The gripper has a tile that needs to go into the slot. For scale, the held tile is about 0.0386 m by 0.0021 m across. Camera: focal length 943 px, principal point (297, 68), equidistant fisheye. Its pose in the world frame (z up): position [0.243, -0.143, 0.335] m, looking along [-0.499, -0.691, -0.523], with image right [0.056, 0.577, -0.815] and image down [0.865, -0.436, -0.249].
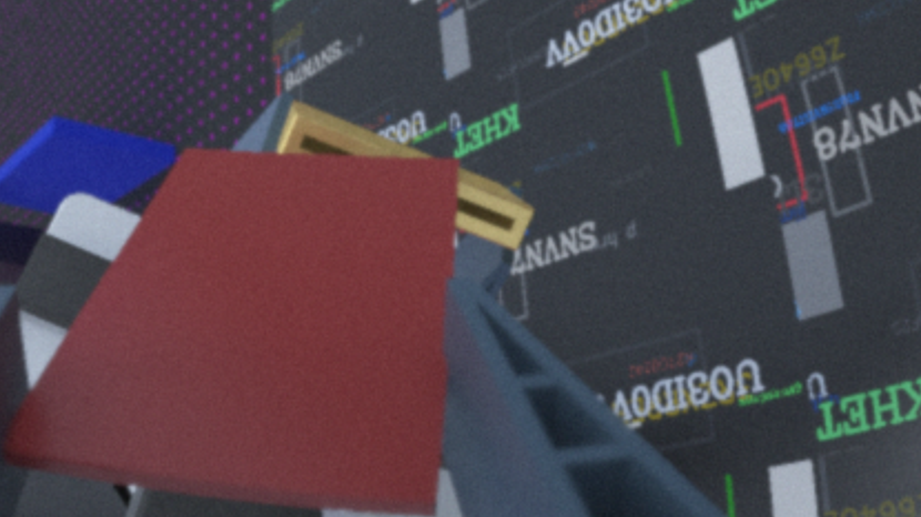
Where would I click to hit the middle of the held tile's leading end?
(320, 160)
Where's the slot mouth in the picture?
(410, 184)
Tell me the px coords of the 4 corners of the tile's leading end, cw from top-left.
(186, 147), (459, 158), (458, 171), (187, 160)
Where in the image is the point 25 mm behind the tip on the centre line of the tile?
(287, 254)
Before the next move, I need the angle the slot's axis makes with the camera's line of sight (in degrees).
14
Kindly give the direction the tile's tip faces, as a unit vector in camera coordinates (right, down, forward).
[0.17, -0.35, 0.92]
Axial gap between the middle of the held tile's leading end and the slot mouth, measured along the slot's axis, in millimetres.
Can't tell exactly from nearly end-on: about 14 to 30 mm. A look from the side would help.
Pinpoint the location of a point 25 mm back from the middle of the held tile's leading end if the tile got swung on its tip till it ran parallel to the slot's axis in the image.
(333, 193)
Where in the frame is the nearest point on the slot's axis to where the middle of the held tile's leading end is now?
(434, 213)
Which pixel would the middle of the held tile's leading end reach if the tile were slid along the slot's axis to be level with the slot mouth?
(311, 138)
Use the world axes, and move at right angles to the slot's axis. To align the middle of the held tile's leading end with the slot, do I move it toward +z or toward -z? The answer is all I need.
-z
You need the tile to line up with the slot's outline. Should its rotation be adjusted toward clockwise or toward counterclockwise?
It should be adjusted toward clockwise.
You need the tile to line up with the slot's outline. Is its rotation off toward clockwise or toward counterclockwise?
It's off toward counterclockwise.
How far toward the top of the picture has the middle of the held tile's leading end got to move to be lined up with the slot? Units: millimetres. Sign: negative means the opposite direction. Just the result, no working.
-7.8
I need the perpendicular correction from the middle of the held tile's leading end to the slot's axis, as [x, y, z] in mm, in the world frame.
[7.2, 5.4, -15.8]
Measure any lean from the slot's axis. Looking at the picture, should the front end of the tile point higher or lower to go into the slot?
lower
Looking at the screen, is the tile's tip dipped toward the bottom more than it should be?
No
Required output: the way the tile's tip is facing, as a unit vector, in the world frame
[-0.75, -0.38, -0.53]
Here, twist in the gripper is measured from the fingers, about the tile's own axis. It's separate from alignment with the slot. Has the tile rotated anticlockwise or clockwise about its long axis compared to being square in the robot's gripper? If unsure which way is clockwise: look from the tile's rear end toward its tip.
anticlockwise
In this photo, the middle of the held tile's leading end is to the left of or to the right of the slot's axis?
left
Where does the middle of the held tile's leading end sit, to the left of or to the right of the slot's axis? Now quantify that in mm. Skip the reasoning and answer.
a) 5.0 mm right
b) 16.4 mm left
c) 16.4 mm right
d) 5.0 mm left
b
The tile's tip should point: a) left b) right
a
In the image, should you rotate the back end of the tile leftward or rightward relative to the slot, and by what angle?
Rightward, 12°
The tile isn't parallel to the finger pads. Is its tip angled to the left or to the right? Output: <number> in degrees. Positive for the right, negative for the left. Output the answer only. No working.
12
